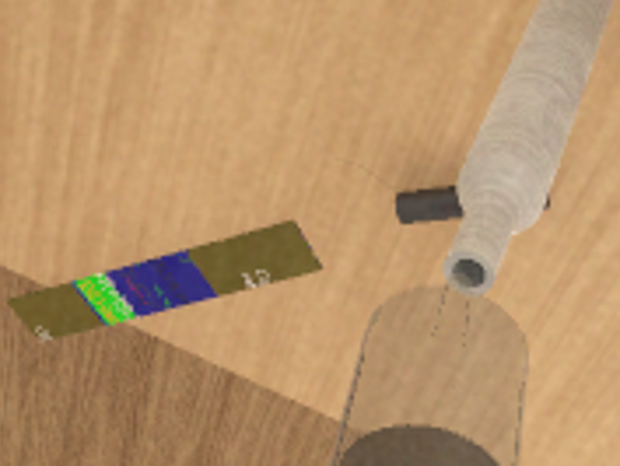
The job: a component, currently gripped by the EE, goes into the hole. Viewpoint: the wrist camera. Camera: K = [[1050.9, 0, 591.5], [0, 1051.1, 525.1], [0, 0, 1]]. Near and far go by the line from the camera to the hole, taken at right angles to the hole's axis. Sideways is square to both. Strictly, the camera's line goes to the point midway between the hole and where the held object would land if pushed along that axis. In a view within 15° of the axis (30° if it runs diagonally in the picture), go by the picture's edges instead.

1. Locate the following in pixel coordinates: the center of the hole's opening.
[468, 273]
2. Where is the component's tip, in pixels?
[459, 283]
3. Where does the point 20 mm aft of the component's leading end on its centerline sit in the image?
[442, 379]
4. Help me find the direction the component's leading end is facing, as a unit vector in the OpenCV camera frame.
[0.02, -0.74, 0.67]
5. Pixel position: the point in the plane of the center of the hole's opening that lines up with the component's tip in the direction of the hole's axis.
[462, 275]
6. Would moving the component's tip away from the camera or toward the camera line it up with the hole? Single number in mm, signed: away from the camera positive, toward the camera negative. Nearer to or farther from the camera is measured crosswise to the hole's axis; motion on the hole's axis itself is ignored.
-0.7
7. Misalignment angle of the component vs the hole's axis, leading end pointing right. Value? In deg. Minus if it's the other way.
-7
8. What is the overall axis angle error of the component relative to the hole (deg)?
7°
